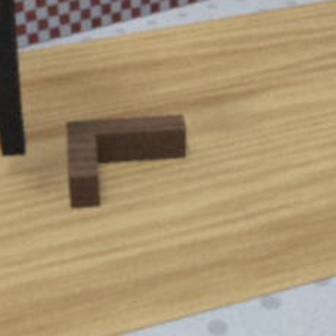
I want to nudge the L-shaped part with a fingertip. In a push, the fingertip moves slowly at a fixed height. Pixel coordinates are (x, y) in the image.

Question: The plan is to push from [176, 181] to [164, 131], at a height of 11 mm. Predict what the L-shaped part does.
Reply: It slides, and turns counterclockwise by about 25° (seen from above).
